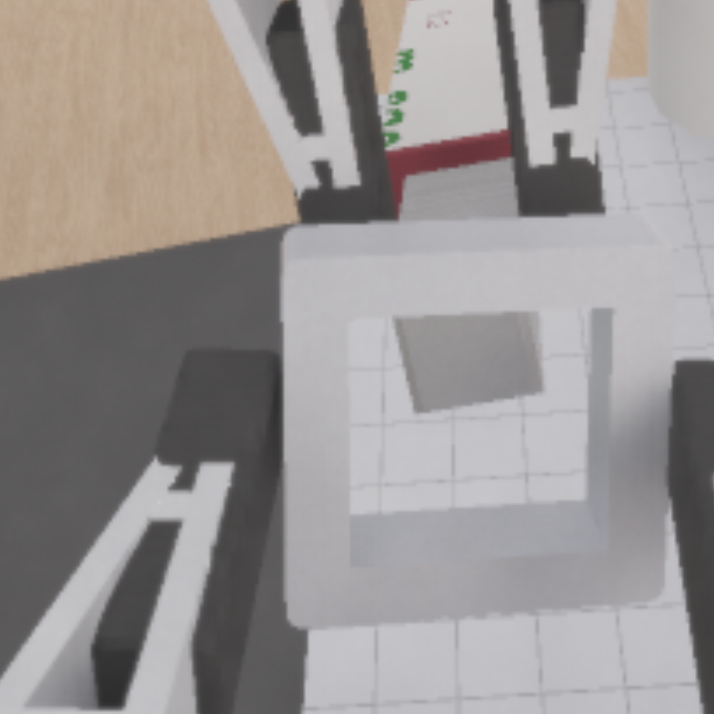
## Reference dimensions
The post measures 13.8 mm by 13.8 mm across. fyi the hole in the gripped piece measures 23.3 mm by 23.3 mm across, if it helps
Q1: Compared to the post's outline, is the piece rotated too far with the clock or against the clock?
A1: with
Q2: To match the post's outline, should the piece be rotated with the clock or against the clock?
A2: against
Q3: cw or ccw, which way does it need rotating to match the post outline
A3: ccw
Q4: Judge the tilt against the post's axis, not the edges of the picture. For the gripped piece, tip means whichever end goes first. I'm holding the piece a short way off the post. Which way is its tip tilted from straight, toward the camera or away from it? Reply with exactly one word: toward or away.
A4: away
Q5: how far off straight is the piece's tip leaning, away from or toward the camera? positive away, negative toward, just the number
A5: +6.6°
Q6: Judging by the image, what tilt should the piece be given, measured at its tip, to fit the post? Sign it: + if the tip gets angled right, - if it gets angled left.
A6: 8.4°
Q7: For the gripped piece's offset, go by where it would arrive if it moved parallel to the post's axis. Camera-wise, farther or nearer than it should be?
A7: Nearer
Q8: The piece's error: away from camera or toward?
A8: Toward the camera.
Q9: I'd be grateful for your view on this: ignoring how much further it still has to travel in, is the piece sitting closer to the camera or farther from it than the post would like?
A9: closer
